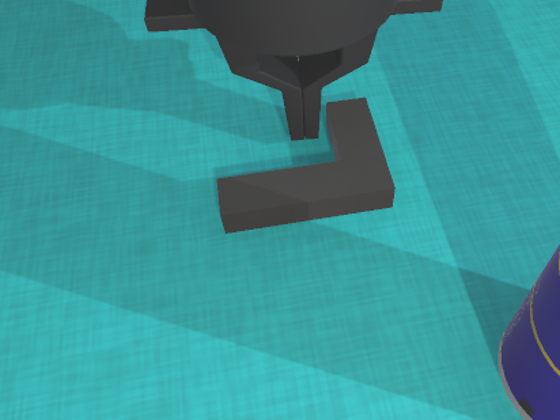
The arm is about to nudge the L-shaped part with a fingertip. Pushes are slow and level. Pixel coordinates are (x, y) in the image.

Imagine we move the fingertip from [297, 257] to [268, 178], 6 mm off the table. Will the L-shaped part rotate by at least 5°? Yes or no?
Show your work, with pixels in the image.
In the image, it goes mostly up.
The center of mass is at [322, 173].
The push's line passes left of the center of mass.
Pushing up, left of the center of mass, turns it clockwise.
Answer: Yes
